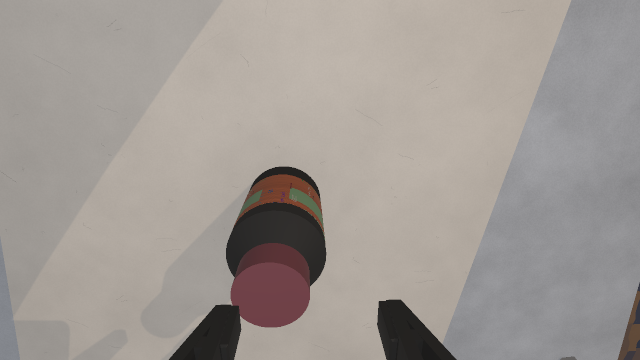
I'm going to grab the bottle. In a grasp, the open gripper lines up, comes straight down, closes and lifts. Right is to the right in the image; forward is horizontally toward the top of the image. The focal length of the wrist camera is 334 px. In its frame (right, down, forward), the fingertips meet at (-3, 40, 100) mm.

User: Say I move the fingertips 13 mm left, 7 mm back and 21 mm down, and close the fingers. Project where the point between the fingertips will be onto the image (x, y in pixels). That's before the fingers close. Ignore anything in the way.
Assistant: (272, 289)

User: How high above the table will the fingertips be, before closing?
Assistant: 83 mm

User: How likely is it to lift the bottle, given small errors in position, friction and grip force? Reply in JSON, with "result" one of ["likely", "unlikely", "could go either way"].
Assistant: {"result": "likely"}

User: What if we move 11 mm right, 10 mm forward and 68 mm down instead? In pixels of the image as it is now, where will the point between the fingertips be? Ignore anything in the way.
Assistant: (330, 196)

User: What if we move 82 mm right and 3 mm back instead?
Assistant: (573, 315)
